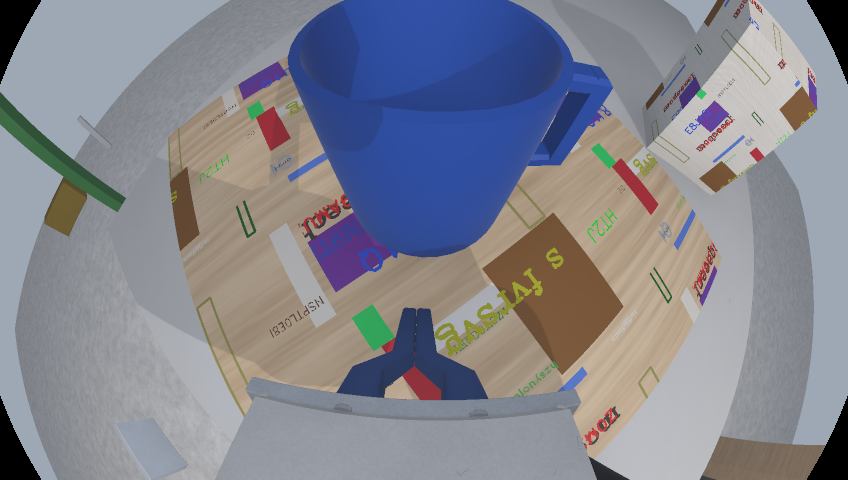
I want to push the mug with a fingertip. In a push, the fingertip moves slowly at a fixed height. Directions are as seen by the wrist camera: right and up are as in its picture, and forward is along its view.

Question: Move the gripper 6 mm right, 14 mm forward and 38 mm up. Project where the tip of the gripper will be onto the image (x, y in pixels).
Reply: [430, 227]

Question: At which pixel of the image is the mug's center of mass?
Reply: [442, 135]

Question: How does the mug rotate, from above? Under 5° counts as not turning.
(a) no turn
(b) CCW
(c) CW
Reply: a

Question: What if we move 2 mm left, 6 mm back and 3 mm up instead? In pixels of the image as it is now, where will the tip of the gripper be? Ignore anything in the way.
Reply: [411, 314]

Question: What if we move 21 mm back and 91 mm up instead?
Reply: [414, 82]
